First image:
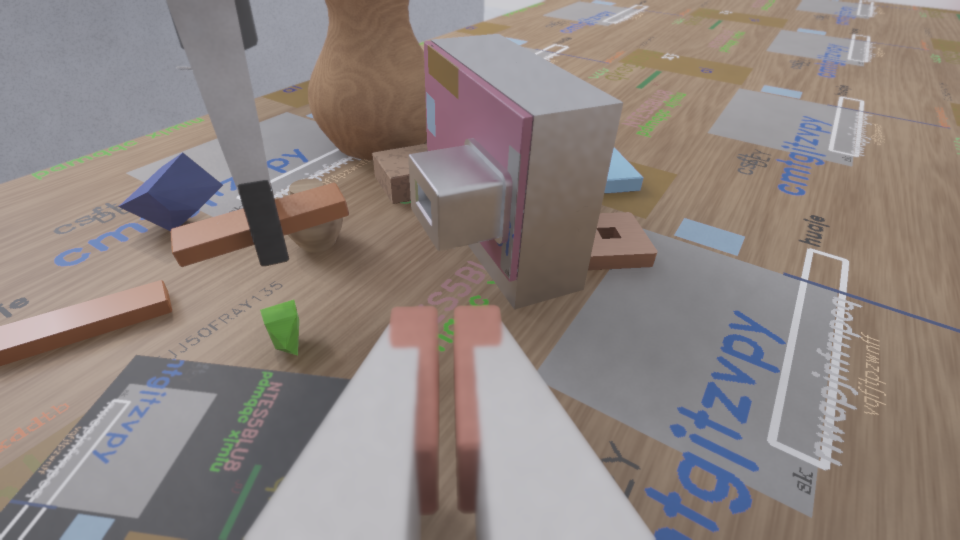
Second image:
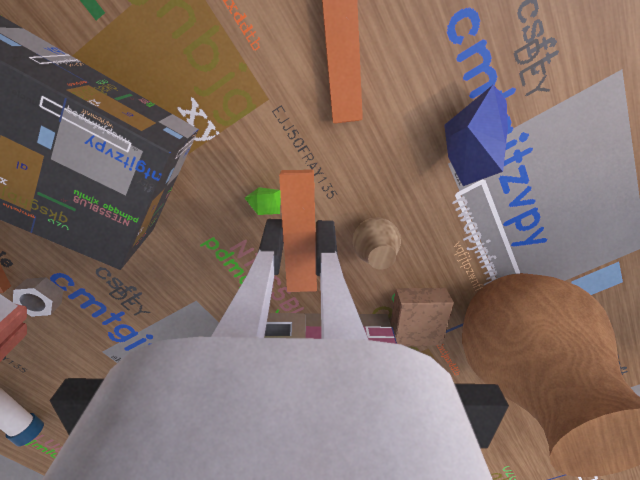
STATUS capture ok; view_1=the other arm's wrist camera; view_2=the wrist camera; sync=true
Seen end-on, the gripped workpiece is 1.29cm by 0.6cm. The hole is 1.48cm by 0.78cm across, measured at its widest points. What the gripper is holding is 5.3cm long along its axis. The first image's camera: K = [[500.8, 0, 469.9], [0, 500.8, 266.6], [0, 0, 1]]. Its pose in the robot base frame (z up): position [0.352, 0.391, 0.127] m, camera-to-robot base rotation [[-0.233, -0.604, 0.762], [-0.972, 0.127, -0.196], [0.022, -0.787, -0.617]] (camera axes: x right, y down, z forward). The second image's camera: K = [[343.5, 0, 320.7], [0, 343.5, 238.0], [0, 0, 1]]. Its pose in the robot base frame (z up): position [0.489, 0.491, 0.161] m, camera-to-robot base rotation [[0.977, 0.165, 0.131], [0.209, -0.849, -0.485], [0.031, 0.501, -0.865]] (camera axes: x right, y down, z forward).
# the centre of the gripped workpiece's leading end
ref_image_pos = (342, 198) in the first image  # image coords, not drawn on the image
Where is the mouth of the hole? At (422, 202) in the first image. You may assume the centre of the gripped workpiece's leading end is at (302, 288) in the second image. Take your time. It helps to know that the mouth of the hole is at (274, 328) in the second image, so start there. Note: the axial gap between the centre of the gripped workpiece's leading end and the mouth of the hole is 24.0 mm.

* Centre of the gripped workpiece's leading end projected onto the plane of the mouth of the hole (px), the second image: (301, 328)
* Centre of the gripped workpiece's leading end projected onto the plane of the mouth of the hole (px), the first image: (411, 185)

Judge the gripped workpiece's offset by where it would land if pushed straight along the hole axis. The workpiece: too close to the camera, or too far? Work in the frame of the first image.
Too far
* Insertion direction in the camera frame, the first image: [0.92, -0.23, 0.32]
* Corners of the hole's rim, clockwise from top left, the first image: (415, 181), (430, 202), (430, 223), (416, 201)
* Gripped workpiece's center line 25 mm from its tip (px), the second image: (299, 237)
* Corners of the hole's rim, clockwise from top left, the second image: (260, 322), (290, 323), (289, 334), (258, 334)
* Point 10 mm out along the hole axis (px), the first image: (393, 207)
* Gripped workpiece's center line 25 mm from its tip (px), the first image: (267, 220)
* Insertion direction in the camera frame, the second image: [-0.04, 0.87, 0.50]
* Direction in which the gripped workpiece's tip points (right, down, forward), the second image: [0.02, 0.91, 0.42]
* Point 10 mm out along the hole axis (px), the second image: (274, 312)

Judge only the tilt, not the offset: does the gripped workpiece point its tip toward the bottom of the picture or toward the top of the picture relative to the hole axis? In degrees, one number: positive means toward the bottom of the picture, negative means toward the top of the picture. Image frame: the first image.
-6

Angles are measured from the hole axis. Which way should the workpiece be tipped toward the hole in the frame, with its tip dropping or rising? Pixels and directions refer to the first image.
dropping
